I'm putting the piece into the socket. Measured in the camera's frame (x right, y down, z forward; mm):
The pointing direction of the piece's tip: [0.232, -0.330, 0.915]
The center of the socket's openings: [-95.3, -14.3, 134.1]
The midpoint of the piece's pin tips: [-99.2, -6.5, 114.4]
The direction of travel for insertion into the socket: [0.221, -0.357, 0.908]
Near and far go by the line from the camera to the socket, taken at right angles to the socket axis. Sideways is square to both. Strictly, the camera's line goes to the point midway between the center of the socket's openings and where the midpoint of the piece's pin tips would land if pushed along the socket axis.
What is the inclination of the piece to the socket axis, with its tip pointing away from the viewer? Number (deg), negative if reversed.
0
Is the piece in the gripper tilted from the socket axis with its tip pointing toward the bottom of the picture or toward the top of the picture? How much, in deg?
2 deg down
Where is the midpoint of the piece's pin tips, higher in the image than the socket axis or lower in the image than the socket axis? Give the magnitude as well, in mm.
0.2 mm lower
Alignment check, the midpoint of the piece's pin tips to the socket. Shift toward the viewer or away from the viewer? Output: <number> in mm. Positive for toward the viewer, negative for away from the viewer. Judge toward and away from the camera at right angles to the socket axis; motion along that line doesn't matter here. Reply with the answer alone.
-0.8
